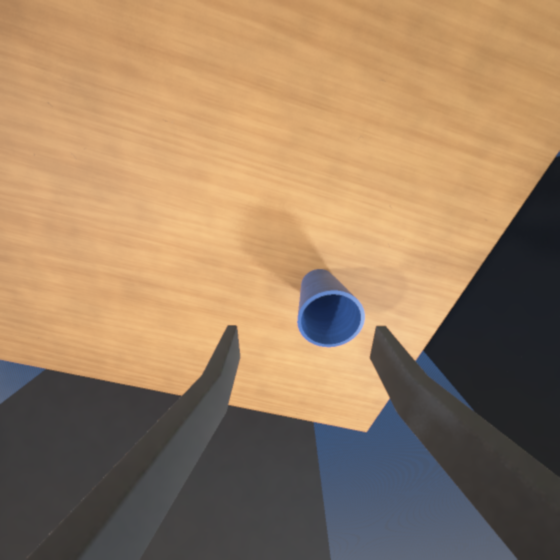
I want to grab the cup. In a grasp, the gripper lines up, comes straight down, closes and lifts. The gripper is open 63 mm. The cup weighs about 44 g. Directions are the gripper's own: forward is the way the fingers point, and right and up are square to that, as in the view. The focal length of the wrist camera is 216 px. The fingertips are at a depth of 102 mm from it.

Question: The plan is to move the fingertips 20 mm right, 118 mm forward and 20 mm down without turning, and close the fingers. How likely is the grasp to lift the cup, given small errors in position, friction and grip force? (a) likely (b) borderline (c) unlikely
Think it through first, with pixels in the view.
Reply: Open fingertips: [282, 281] and [345, 281]
Their height above the table: 49 mm
Way in: a finger hits the cup at [357, 304].
Answer: c
